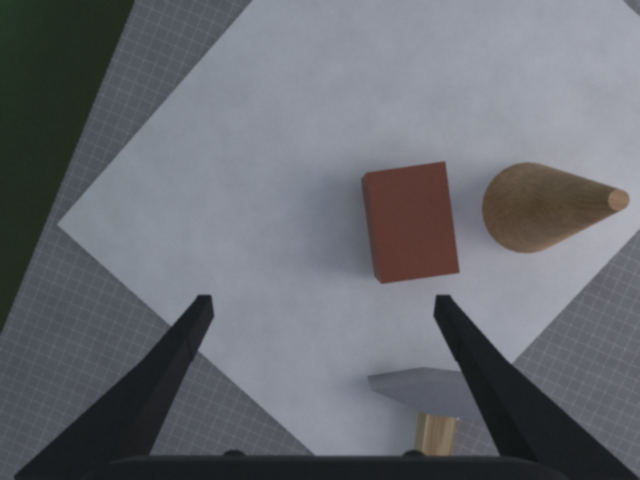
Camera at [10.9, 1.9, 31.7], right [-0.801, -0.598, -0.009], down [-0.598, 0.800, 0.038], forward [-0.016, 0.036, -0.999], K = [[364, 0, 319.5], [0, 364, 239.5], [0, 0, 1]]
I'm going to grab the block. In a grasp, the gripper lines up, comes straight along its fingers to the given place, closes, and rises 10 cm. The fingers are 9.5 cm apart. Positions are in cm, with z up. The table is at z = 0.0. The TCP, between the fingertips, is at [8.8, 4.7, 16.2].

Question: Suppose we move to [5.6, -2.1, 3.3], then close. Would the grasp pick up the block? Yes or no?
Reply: Yes
